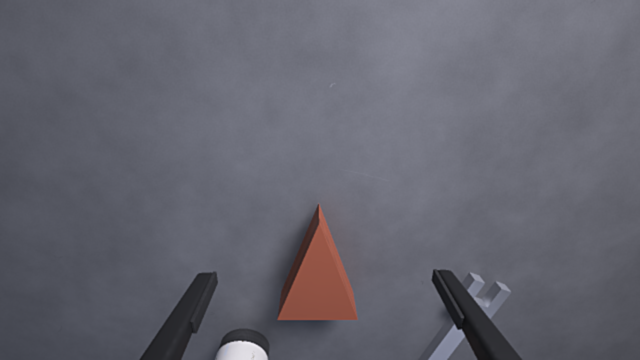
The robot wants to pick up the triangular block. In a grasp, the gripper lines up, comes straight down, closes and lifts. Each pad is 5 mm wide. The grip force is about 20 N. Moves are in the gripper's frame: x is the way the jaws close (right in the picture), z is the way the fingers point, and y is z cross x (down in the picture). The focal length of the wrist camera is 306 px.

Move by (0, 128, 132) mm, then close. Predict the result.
It's held firmly, and lifts cleanly.

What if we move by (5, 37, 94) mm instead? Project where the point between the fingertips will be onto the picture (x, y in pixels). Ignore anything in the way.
(327, 228)

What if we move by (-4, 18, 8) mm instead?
(313, 298)
